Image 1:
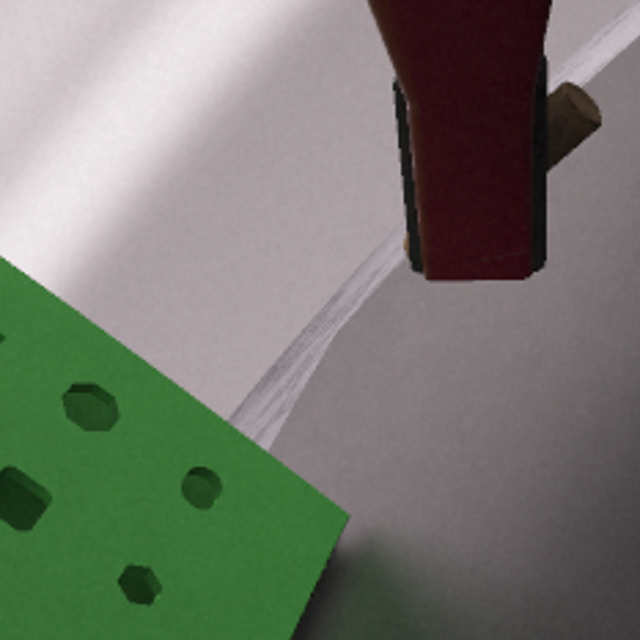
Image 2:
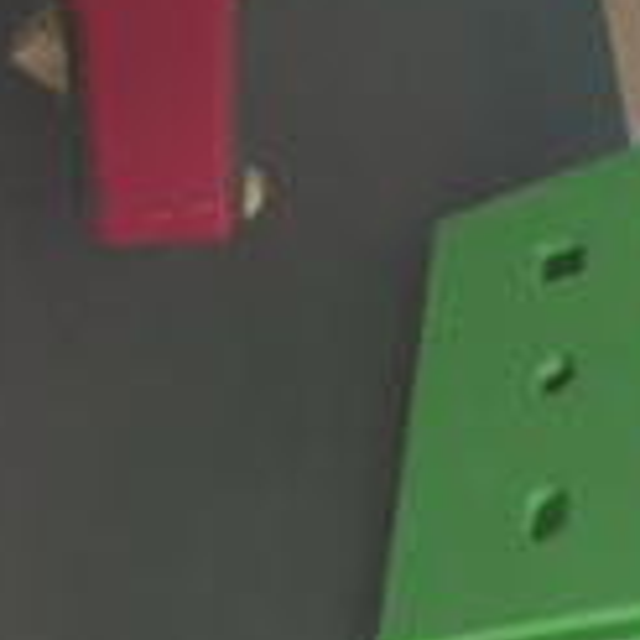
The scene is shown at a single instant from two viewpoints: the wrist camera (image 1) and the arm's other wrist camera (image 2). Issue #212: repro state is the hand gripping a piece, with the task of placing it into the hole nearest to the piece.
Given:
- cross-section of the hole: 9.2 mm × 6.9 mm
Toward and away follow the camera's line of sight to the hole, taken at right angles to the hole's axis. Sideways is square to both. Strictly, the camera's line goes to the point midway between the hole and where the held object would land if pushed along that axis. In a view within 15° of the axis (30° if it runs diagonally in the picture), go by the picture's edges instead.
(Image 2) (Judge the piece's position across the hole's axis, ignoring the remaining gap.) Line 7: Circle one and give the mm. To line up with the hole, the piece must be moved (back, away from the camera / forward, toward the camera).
Forward, toward the camera, 2.1 mm

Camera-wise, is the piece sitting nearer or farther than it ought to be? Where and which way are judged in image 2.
farther

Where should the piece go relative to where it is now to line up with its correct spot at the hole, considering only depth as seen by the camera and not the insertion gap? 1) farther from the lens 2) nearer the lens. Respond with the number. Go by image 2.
2

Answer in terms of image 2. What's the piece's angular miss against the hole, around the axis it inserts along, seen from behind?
15 degrees counterclockwise

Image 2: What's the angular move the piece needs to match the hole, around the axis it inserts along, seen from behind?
15 degrees clockwise

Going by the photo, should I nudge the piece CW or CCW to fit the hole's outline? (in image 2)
Nudge it 15° CW.

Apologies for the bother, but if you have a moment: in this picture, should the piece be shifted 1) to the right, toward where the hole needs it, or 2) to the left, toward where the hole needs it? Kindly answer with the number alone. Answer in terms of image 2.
2

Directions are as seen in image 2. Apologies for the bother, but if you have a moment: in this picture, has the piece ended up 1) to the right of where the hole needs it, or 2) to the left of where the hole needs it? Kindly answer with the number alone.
1

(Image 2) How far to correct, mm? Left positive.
1.5 mm
